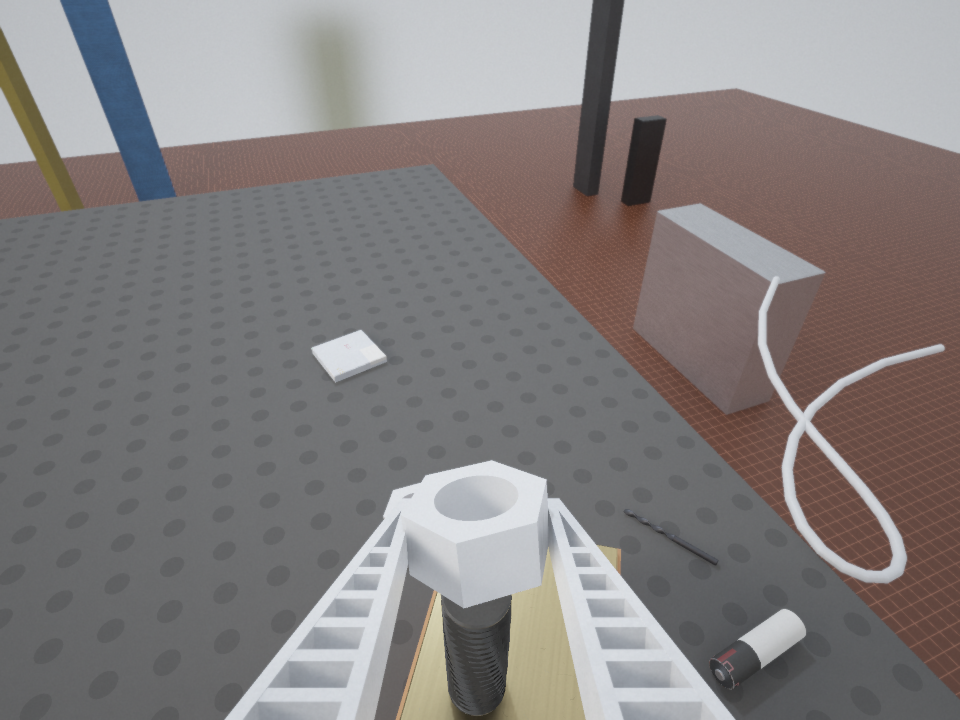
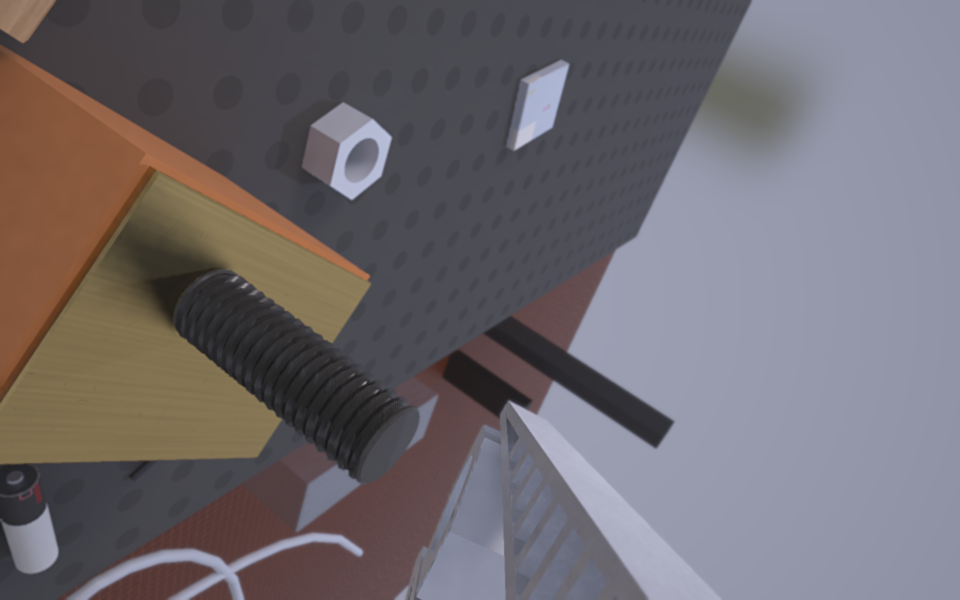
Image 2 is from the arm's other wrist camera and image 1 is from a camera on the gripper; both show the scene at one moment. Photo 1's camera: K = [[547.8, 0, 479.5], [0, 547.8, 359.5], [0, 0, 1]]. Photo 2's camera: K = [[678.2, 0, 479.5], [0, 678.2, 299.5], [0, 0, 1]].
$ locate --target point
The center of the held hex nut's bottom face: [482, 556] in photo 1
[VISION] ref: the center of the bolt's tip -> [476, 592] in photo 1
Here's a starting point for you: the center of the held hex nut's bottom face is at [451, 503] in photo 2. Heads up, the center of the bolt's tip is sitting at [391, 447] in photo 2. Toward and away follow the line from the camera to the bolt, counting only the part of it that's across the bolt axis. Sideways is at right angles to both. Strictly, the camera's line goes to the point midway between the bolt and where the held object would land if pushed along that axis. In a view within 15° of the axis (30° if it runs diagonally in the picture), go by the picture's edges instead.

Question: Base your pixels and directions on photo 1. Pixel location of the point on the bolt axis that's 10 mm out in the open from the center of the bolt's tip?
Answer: [476, 571]
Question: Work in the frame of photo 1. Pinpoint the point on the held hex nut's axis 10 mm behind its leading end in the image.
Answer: [478, 521]
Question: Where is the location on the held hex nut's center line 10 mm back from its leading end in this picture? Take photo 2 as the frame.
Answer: [497, 524]
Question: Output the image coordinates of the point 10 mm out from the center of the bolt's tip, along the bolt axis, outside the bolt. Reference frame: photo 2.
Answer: [427, 475]
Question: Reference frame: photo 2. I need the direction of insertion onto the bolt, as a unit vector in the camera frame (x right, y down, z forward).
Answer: [-0.79, -0.51, 0.34]
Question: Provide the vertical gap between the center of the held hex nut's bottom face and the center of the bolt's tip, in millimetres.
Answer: 17
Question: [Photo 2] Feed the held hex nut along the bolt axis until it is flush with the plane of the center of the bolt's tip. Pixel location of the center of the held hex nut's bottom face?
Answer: [387, 453]
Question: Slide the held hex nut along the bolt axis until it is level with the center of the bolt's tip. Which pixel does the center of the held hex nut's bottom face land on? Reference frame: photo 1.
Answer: [482, 592]
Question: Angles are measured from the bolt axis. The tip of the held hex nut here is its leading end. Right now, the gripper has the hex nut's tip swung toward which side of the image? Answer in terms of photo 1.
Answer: Right
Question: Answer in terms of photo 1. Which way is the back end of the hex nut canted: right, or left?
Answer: It's canted left.
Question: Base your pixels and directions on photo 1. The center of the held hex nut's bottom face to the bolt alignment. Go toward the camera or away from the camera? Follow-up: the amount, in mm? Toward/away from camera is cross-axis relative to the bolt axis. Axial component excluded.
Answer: 0 mm
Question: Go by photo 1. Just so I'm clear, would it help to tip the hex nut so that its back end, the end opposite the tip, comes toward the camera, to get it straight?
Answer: Yes
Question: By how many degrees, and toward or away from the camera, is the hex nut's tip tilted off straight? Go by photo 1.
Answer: 21 degrees, toward the camera.
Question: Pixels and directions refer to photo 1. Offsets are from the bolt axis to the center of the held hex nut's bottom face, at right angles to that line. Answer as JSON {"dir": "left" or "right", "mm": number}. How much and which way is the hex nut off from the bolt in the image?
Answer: {"dir": "right", "mm": 2}
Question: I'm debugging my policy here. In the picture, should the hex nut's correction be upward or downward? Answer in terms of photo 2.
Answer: Upward
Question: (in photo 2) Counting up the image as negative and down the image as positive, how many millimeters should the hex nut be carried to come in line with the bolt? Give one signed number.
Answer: -1 mm
